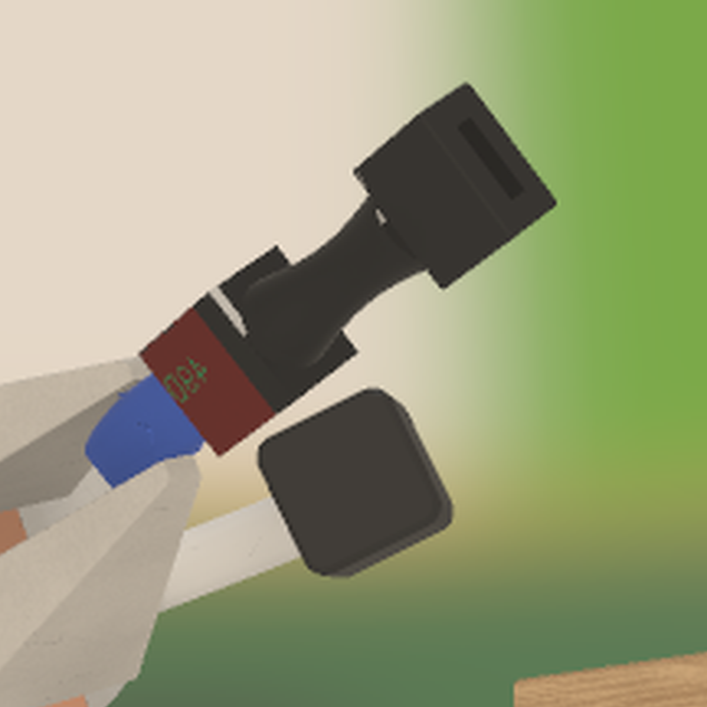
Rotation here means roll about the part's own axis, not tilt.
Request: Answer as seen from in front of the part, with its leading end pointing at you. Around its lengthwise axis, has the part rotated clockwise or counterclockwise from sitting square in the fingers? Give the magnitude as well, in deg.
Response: Counterclockwise, 20.8°
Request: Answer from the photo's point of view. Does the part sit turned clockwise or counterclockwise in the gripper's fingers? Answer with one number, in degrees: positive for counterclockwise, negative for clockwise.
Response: 20.8
